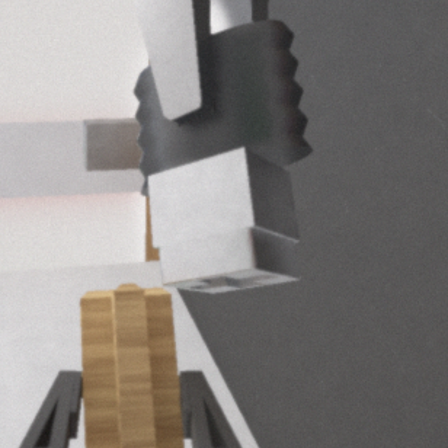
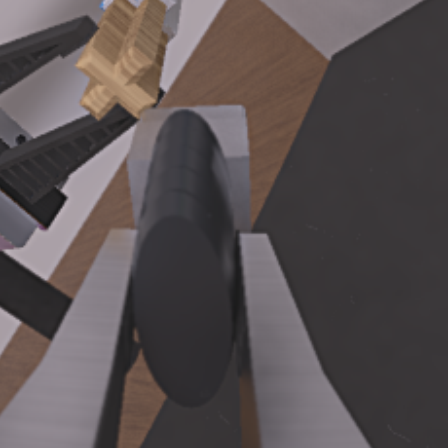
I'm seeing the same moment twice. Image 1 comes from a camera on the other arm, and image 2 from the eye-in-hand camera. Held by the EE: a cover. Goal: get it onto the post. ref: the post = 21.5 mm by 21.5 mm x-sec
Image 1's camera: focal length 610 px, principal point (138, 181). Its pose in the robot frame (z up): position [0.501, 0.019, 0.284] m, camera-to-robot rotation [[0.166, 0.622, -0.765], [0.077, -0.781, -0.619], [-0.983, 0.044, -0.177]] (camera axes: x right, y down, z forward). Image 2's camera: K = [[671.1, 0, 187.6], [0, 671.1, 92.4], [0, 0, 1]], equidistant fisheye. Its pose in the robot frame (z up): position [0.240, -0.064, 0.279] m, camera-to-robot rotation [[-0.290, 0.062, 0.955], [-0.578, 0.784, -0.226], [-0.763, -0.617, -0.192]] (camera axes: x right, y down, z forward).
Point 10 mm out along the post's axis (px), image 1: (121, 249)
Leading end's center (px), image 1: (232, 282)
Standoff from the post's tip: 0.7 mm
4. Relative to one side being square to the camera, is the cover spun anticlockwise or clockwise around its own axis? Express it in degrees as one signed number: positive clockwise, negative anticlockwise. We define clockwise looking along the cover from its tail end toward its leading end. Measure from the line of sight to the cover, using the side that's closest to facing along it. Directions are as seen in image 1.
28
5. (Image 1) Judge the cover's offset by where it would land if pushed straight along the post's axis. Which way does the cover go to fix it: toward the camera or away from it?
Toward the camera, 5.8 mm.
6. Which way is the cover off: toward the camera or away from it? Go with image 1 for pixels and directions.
Away from the camera, 5.8 mm.
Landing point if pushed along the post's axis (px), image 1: (232, 285)
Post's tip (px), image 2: (114, 86)
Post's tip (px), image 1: (124, 290)
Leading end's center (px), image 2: (196, 152)
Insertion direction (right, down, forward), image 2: [0.03, -0.37, 0.93]
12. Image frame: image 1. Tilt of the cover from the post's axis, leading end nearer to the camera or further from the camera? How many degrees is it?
2° further
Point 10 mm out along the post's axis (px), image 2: (109, 102)
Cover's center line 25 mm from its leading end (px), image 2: (192, 205)
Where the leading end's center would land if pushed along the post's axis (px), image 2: (196, 151)
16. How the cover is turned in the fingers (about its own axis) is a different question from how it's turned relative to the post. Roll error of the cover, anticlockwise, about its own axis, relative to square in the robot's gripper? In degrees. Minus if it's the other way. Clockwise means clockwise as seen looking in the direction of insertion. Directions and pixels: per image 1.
5
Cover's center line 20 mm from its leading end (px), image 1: (223, 205)
